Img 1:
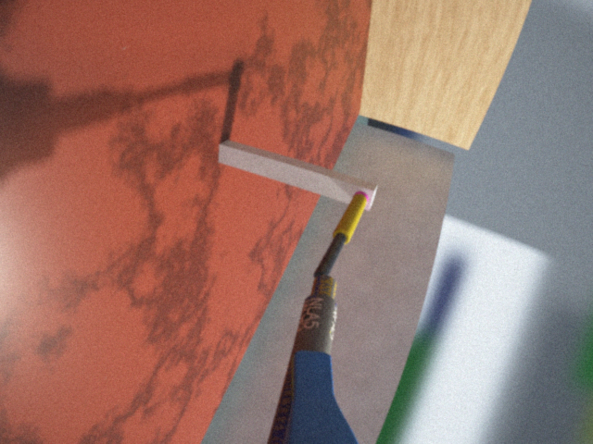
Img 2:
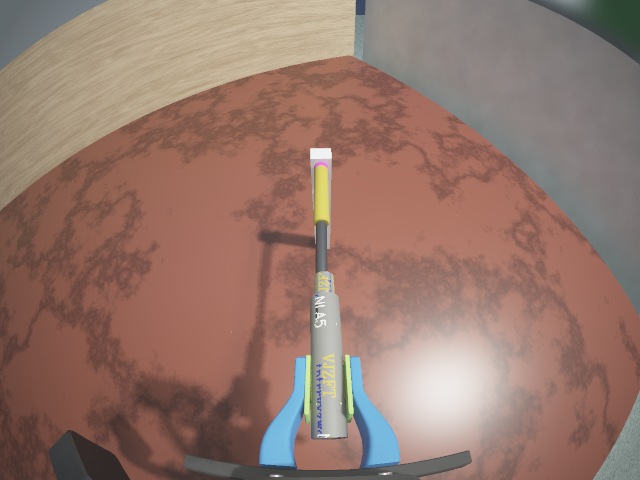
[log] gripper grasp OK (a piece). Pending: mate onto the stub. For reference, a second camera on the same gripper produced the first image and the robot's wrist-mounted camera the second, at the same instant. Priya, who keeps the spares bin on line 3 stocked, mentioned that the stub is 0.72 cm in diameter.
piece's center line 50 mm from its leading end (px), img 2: (326, 360)
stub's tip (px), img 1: (319, 277)
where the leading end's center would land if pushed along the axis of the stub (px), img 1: (325, 281)
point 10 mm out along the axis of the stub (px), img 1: (313, 289)

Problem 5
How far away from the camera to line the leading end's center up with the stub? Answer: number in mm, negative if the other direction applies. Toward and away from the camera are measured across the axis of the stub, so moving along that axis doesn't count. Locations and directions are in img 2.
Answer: 3

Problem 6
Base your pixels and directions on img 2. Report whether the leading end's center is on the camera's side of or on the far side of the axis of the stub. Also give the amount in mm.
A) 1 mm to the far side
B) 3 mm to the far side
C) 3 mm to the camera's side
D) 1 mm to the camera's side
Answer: C
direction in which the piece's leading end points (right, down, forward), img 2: [-0.02, -0.71, 0.71]
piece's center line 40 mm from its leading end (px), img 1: (311, 348)
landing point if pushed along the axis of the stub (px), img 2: (323, 275)

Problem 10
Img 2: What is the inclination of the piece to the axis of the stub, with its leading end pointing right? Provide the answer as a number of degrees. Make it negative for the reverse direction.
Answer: -1

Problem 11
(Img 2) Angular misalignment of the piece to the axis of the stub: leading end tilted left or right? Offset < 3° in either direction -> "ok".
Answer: ok

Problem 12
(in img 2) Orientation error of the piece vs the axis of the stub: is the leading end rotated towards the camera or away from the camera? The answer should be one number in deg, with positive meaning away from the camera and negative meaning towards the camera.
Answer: 11

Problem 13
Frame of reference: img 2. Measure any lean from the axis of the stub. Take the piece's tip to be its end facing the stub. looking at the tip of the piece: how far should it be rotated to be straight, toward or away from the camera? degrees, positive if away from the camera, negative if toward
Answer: -11°
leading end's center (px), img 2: (323, 277)
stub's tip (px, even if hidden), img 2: (321, 277)
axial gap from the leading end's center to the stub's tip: 1 mm
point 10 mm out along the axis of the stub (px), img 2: (321, 293)
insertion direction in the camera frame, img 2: [0.00, -0.83, 0.56]
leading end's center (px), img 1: (324, 283)
